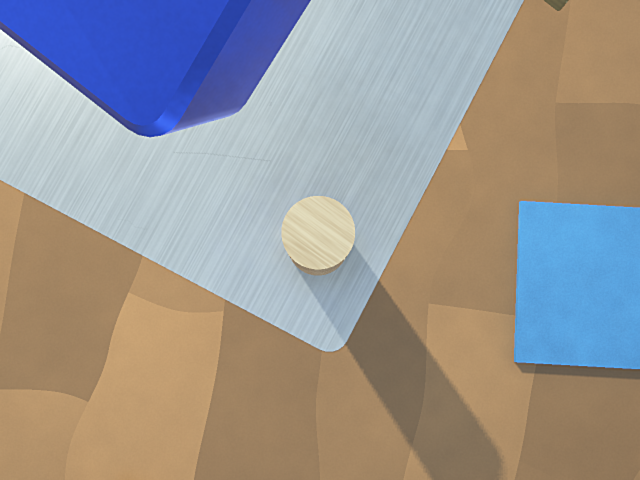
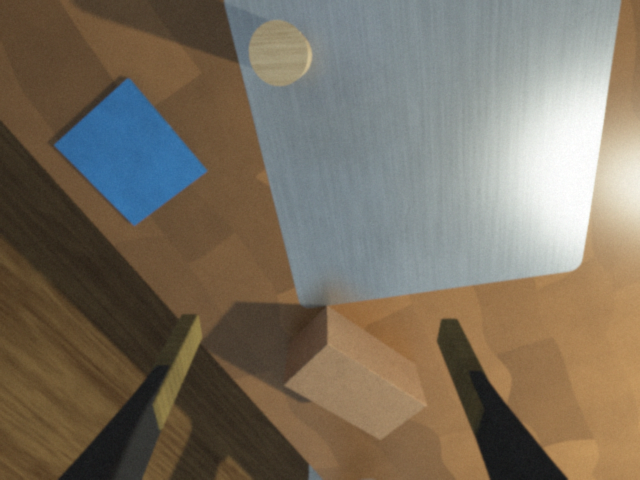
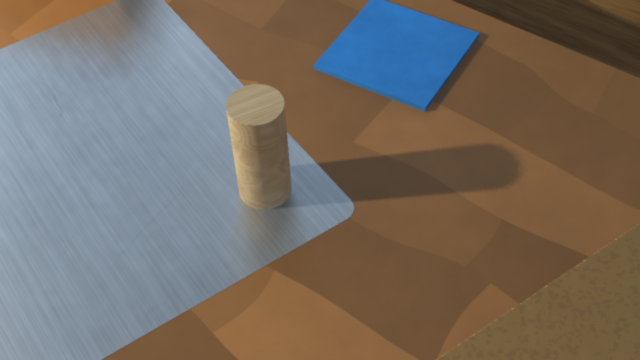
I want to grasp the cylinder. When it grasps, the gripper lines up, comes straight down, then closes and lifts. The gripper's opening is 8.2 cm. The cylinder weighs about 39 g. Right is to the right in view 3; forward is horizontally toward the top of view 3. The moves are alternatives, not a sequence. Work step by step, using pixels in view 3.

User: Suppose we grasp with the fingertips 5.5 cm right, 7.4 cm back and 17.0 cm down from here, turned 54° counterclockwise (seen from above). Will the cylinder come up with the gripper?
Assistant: Open fingertips: [236, 210] and [273, 110]
Their height above the table: 3.6 cm
Way in: clear.
The fingers overlap it by 3.9 cm from their tips.
Width at the pads: 3.2 cm
Once gripped, the pads press on it head-on.
Weight: about 39 g
Center of mass: [260, 148], 0.1 cm horizontally from the middle of where it's gripped
The pads can hold that.
Answer: Yes.

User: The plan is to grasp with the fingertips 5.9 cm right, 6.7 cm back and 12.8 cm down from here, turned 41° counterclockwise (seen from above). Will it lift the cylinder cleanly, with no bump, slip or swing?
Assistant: Open fingertips: [221, 147] and [288, 54]
Their height above the table: 7.8 cm
Way in: clear.
Between the pads: nothing. They close 0.3 cm short of it.
Answer: No.

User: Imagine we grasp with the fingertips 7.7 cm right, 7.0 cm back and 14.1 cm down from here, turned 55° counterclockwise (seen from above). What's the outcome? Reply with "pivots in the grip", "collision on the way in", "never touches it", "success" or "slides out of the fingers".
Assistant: Open fingertips: [273, 171] and [305, 70]
Their height above the table: 6.6 cm
Way in: clear.
The fingers overlap it by 1.0 cm from their tips.
They meet a corner or a slope.
That's too steep for friction to hold.
Answer: slides out of the fingers

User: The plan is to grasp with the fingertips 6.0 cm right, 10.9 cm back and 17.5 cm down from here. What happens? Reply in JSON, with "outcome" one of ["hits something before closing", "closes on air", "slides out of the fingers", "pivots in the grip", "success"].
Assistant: Open fingertips: [194, 232] and [326, 185]
Their height above the table: 3.2 cm
Way in: clear.
Between the pads: nothing. They close 1.8 cm to the side of it.
Answer: {"outcome": "closes on air"}
